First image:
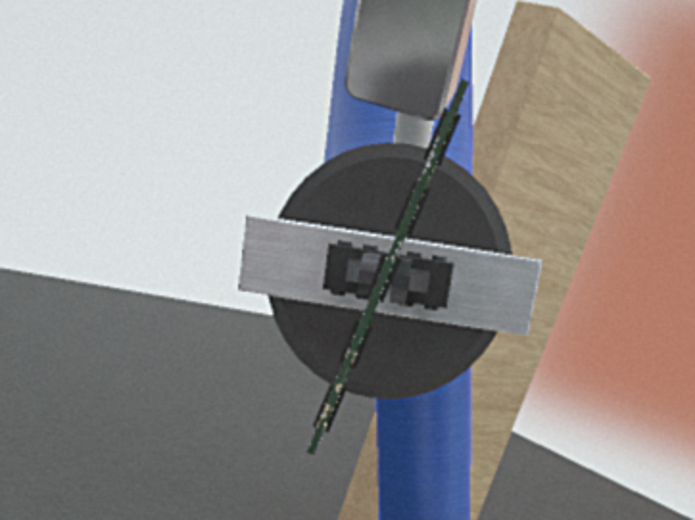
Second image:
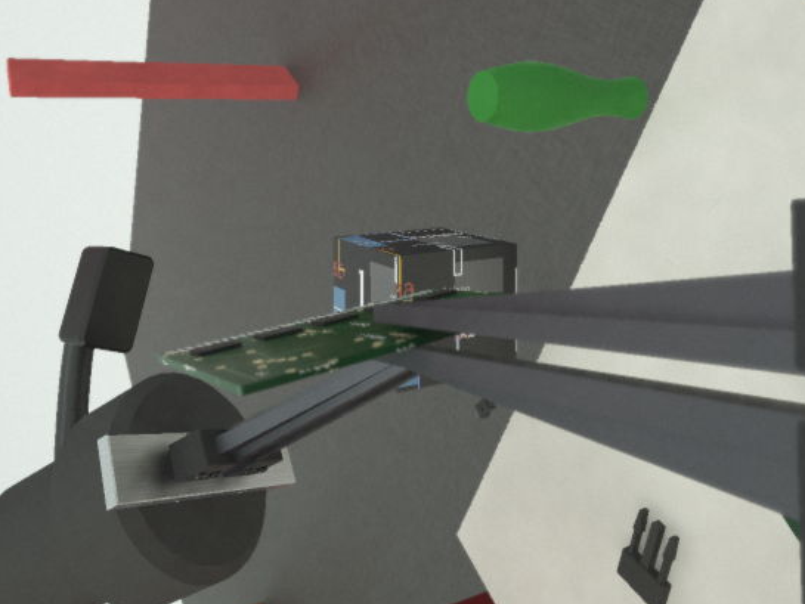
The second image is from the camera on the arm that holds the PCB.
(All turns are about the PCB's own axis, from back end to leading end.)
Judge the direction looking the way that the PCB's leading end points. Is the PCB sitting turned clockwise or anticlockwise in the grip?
Anticlockwise

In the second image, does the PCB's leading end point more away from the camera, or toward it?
Away

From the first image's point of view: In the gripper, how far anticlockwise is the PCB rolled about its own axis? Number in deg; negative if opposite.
-14

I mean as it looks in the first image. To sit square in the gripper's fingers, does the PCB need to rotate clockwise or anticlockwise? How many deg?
Anticlockwise, 14°
